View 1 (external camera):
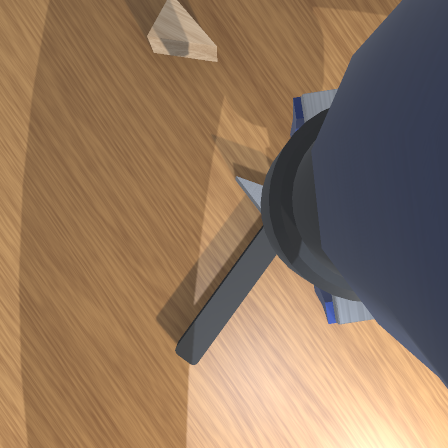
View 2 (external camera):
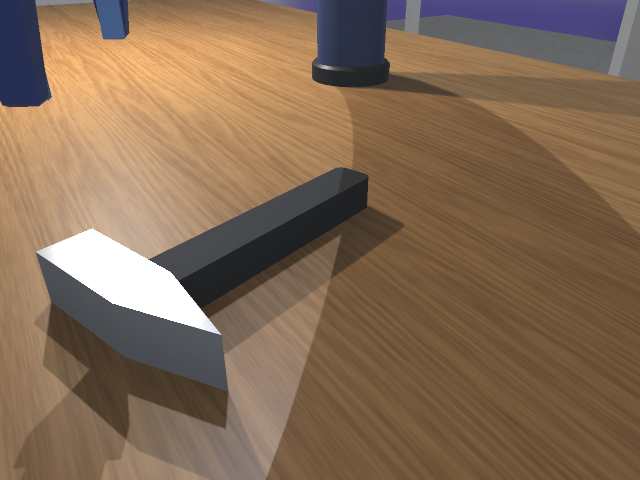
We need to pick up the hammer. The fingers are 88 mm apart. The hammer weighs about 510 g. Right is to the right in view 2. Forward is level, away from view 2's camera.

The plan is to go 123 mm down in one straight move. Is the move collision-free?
No.
